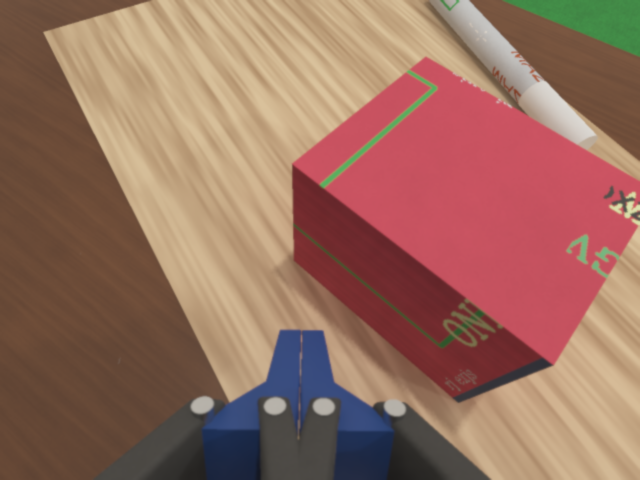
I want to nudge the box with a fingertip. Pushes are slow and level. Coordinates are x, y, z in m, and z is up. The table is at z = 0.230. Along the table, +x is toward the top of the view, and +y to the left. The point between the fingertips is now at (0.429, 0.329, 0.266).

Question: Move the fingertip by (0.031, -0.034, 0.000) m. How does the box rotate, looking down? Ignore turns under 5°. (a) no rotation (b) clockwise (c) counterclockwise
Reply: a
